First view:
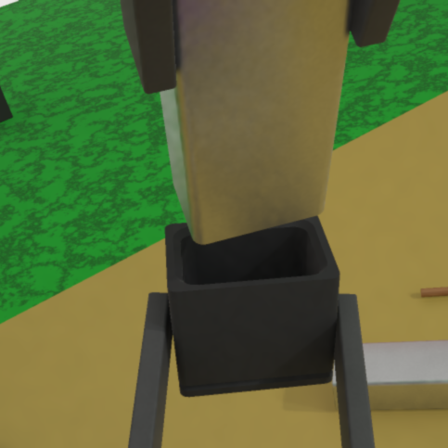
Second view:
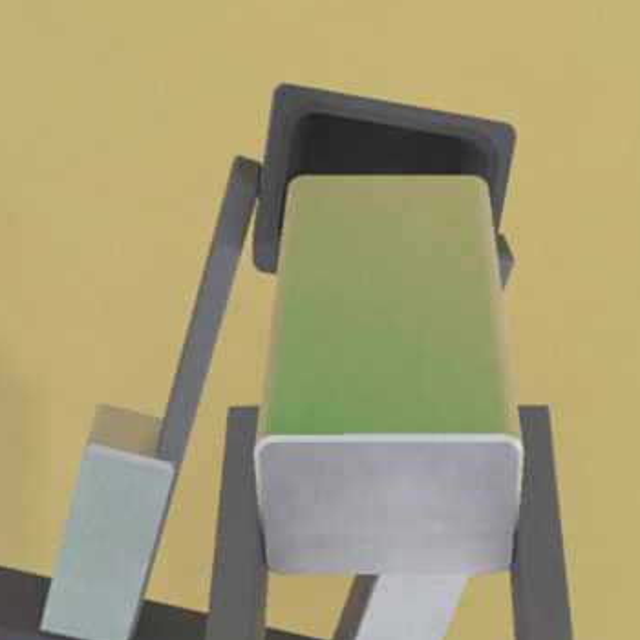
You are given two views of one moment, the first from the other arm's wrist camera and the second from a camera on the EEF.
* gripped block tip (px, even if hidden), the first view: (247, 195)
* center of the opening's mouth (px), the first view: (247, 249)
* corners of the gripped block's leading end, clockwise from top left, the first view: (173, 178), (294, 149), (324, 213), (197, 245)
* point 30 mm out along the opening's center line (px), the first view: (243, 109)
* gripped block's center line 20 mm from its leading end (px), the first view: (247, 117)
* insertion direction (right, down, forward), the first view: [0.02, 0.77, 0.63]
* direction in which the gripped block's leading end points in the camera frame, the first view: [-0.01, 0.48, 0.88]
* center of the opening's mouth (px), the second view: (383, 198)
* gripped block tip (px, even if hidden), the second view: (388, 236)
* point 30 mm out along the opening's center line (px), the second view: (406, 219)
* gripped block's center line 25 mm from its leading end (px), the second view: (388, 336)
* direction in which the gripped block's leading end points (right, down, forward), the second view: [-0.01, -0.61, 0.79]
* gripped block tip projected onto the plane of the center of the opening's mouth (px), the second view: (378, 225)
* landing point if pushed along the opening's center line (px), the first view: (249, 259)

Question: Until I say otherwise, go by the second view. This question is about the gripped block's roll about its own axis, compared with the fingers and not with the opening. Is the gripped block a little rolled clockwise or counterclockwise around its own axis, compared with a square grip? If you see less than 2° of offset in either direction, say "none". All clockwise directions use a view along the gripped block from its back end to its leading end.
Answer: none

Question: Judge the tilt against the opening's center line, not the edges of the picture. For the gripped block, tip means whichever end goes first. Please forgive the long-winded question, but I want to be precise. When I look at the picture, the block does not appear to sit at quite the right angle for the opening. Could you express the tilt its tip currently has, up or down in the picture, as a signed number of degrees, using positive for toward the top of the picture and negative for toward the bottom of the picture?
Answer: +21.3°

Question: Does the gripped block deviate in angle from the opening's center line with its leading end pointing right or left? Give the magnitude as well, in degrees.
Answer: 5.0° right

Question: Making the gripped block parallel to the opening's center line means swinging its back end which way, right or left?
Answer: right

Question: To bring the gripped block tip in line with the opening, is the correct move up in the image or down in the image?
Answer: up

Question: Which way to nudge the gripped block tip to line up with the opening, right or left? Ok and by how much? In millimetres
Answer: 0.8 mm right

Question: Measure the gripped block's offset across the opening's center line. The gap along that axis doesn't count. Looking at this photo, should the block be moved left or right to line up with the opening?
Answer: It should be moved right.

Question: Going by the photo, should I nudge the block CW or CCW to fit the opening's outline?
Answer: Nudge it 10.9° CW.
